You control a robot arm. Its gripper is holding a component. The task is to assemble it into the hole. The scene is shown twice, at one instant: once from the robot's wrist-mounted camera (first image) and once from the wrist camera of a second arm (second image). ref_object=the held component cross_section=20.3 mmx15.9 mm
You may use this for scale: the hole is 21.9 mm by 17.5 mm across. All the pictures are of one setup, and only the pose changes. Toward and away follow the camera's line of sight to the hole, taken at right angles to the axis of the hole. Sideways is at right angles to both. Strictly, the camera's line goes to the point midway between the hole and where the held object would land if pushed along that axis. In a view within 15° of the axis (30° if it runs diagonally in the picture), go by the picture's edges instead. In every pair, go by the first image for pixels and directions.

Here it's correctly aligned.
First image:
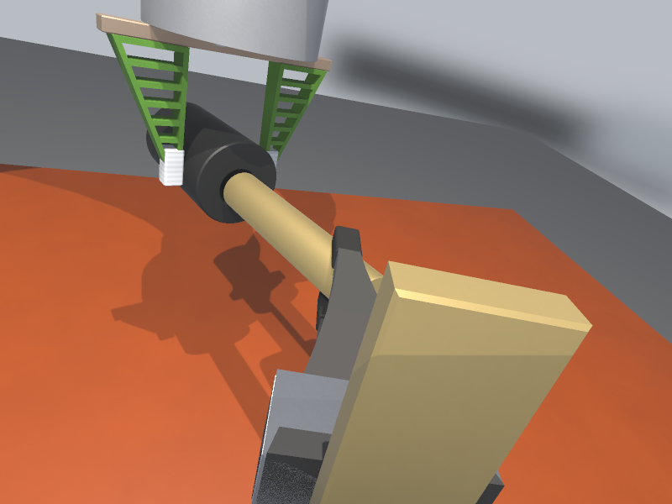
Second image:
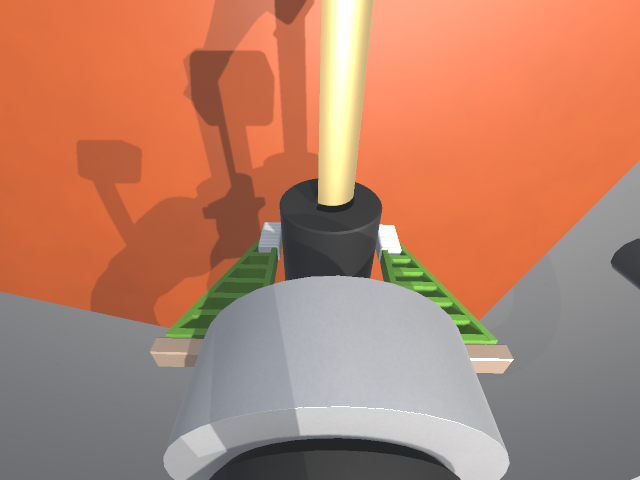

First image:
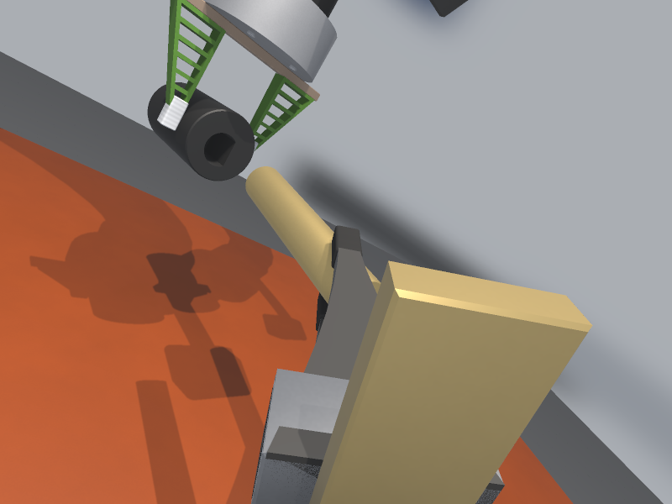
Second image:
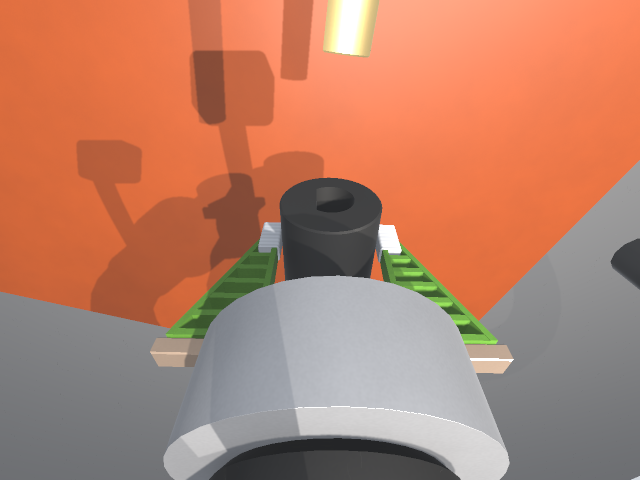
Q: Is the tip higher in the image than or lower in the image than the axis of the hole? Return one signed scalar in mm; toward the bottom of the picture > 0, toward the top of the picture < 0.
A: -0.4
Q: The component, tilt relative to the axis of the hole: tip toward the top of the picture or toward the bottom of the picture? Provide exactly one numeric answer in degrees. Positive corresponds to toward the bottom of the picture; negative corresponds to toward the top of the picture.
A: -1.0

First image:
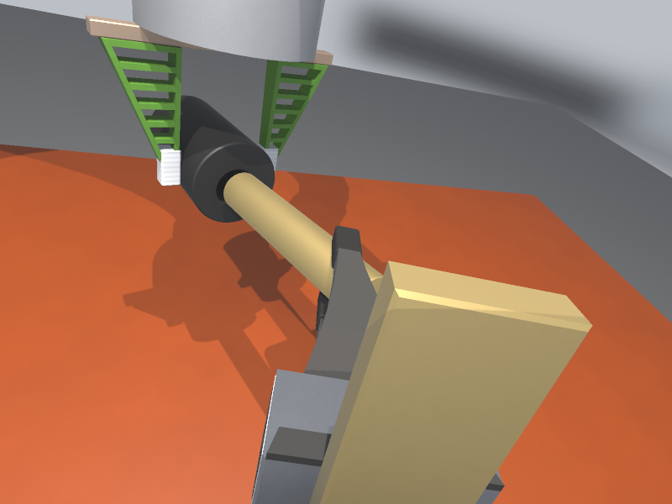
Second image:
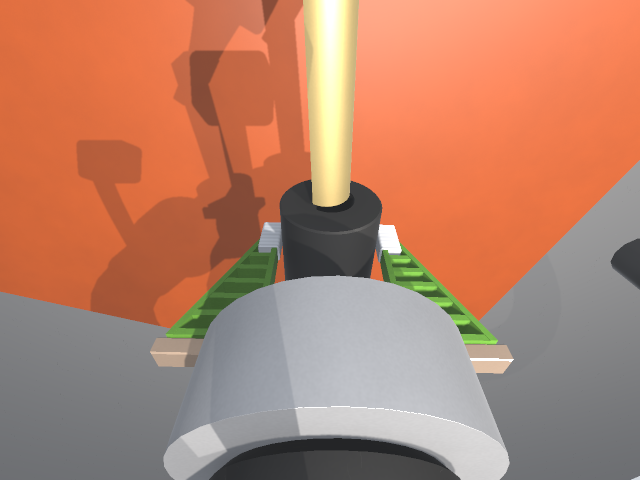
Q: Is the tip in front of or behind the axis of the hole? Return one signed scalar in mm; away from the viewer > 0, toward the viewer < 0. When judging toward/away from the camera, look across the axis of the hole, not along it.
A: 1.2
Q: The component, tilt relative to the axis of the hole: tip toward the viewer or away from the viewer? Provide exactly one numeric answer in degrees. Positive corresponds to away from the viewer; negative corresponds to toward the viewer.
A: 0.5

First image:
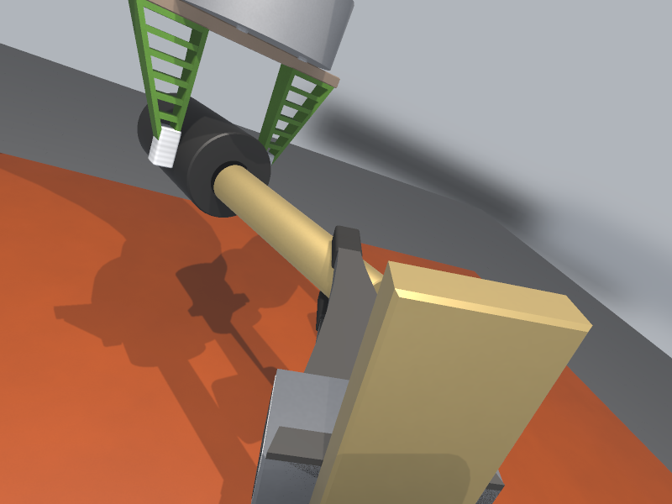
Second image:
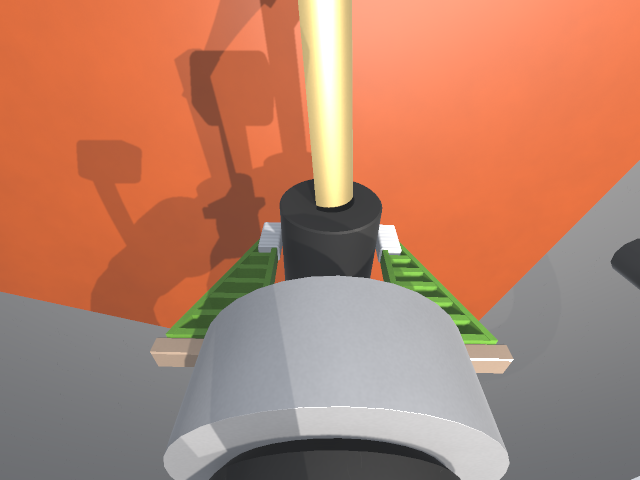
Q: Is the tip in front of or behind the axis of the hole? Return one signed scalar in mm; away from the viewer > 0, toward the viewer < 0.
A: 0.4
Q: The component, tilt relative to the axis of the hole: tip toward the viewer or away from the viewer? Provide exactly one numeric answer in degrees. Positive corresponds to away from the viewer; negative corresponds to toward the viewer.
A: -5.5
